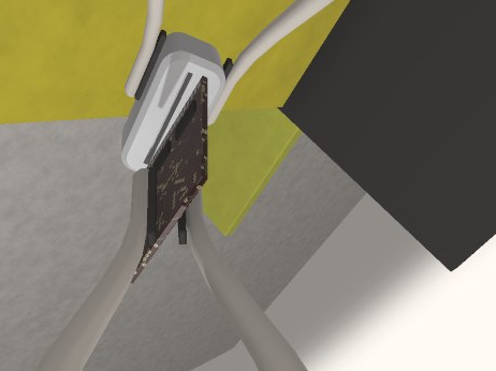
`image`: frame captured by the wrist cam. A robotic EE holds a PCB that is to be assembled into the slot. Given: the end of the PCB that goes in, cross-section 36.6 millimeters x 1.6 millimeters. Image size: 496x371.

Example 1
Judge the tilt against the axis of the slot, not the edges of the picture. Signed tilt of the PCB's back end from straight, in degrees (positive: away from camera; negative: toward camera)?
-2°
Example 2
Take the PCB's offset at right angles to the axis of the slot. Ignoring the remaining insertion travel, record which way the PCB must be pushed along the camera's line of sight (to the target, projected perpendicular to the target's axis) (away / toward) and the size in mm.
Away, 9.8 mm
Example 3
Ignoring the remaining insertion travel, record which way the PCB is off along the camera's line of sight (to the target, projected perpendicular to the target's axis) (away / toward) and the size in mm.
Toward, 9.8 mm
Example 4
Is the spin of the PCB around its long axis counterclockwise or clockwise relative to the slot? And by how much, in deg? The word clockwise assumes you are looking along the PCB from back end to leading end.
Clockwise, 4°
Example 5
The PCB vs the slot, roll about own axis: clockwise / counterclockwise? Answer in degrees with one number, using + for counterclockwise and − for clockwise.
-4
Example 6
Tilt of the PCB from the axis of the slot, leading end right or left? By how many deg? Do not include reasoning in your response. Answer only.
Right, 5°
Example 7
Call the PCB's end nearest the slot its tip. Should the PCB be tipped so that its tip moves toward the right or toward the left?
Its tip should move toward the left.
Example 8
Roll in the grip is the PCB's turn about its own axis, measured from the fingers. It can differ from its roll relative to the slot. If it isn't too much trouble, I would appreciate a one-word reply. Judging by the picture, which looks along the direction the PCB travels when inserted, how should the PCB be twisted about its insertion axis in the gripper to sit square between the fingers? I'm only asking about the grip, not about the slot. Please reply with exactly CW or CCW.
CCW
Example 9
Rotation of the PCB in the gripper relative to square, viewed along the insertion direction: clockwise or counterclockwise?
Clockwise
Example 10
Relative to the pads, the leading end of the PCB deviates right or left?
Right
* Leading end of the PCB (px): x=173, y=128
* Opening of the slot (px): x=166, y=121
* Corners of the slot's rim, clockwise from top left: x=187, y=71, x=193, y=73, x=148, y=165, x=143, y=163
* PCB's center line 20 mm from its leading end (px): x=170, y=165
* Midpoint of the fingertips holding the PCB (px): x=166, y=171
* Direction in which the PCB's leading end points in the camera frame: [0.05, -0.68, 0.73]
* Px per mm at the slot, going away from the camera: 2.7
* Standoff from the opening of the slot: 20.8 mm
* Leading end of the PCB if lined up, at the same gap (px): x=169, y=156
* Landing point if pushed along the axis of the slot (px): x=170, y=93
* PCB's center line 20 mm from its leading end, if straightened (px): x=177, y=167
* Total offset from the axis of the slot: 10.0 mm
